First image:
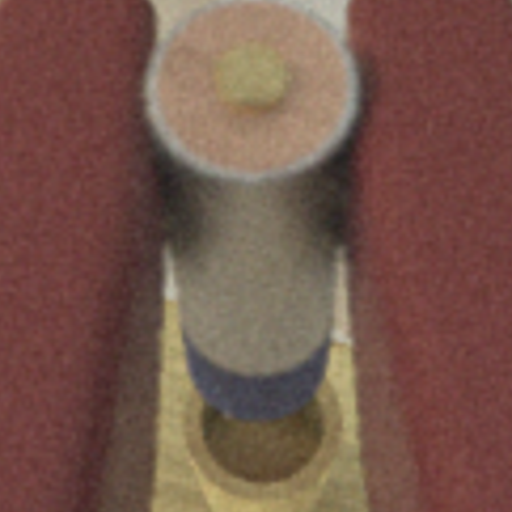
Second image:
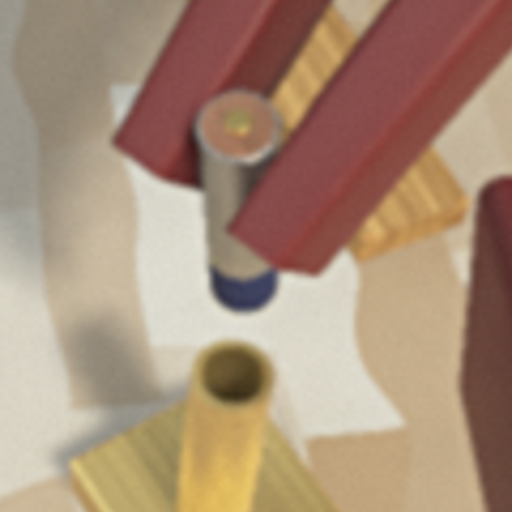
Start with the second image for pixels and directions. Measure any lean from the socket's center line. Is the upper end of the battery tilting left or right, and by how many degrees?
Left, 5 degrees
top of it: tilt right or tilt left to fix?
right
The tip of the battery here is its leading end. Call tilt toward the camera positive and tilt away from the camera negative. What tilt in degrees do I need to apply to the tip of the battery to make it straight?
+7°
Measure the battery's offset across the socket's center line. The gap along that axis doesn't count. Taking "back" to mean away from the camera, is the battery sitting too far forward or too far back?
too far forward
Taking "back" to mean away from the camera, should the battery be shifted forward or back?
back
